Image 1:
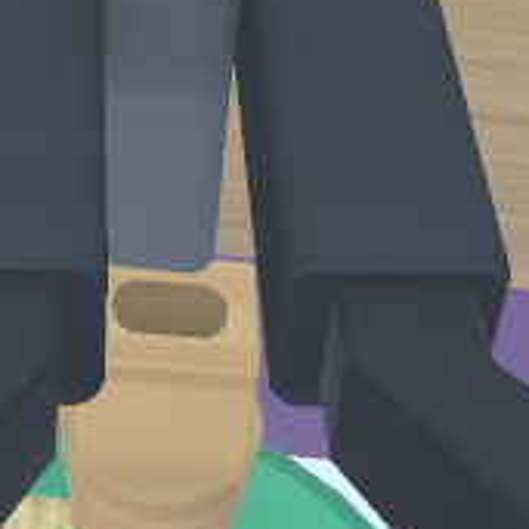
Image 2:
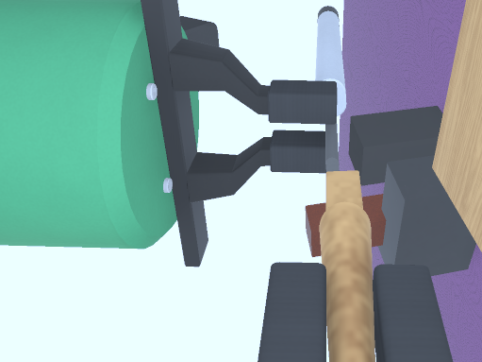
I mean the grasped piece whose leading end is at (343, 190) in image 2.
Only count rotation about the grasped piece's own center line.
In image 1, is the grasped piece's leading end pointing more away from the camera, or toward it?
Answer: Toward
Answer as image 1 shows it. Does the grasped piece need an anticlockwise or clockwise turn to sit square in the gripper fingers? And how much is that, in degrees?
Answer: Anticlockwise, 4°
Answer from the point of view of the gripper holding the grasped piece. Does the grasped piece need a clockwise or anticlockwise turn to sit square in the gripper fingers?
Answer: Clockwise
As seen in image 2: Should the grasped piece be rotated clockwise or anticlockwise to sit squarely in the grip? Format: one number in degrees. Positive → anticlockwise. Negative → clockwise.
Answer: -4
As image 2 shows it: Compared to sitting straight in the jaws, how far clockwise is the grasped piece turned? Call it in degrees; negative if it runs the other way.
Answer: -4
